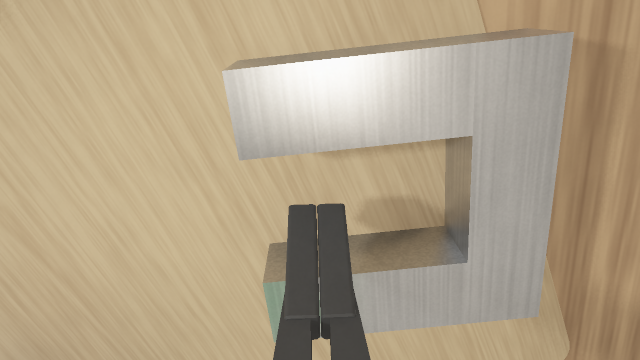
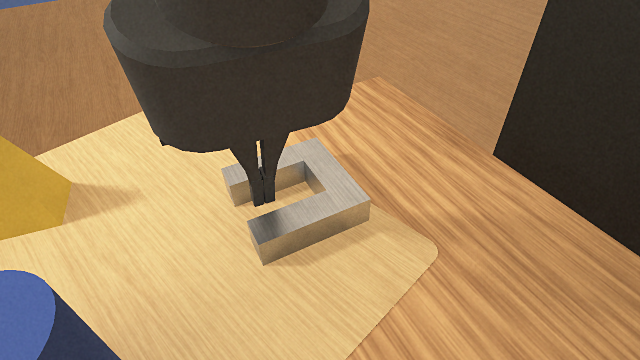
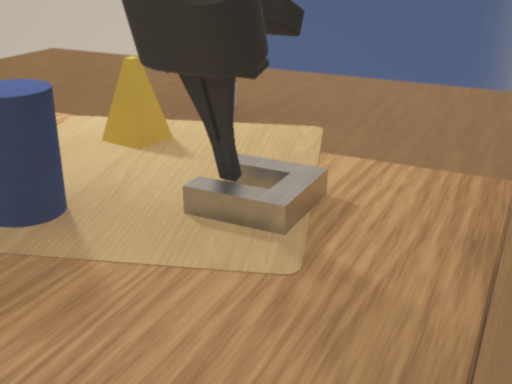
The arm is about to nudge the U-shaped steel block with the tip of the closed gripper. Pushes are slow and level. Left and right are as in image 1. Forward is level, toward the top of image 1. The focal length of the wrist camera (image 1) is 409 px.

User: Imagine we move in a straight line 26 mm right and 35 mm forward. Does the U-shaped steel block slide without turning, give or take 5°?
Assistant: No.

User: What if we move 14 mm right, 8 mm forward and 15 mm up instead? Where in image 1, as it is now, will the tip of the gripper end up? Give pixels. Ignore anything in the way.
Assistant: (368, 215)

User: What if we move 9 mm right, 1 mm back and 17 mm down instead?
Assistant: (342, 196)

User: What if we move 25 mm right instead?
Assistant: (395, 215)

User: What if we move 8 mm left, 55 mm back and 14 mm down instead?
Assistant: (297, 324)
